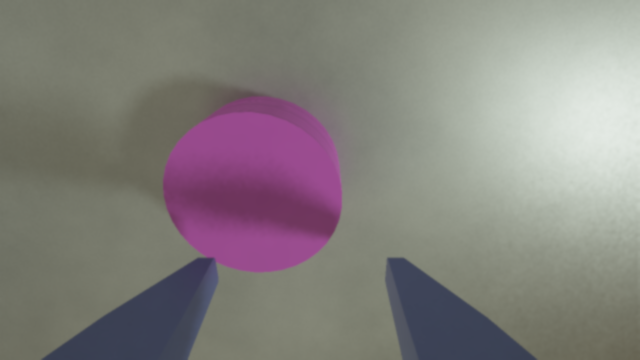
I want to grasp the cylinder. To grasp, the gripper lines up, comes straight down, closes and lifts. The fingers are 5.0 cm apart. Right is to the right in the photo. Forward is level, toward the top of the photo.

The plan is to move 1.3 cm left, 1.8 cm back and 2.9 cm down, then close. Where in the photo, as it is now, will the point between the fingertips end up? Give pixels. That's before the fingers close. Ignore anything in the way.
(275, 256)

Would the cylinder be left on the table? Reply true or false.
true

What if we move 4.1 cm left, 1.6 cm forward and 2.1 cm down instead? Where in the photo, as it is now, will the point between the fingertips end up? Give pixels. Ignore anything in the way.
(181, 189)

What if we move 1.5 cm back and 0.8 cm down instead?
(302, 288)
